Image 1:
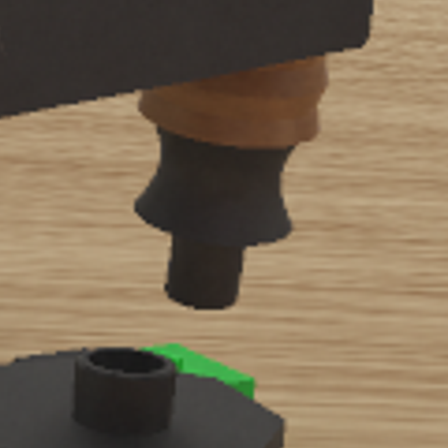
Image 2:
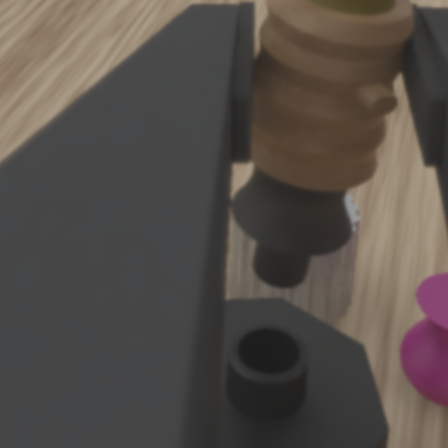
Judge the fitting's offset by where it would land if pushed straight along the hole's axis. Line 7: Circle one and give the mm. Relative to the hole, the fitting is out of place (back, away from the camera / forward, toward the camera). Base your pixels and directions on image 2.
Back, away from the camera, 8.2 mm
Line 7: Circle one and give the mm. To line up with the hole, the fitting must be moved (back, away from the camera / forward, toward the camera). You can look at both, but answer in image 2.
Forward, toward the camera, 8.2 mm
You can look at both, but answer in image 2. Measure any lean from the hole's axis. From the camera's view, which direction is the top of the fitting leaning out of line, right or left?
Right
